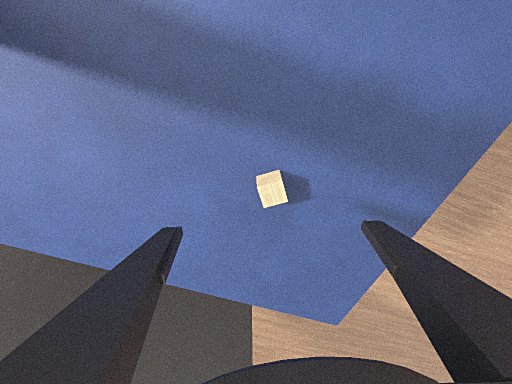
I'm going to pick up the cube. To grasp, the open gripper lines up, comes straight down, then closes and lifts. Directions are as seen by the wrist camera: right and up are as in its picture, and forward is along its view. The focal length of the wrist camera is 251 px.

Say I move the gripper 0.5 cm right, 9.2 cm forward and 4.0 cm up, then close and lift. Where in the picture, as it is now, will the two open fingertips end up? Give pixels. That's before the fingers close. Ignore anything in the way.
(219, 168) and (323, 165)

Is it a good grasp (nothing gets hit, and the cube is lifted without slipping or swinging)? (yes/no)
no

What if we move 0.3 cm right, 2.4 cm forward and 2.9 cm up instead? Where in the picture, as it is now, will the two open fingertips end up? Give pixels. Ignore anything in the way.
(199, 175) and (349, 171)

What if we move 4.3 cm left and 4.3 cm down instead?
(98, 315) and (278, 308)

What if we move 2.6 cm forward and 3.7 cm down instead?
(195, 284) and (343, 279)

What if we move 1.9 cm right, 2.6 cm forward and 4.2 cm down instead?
(227, 292) and (375, 286)
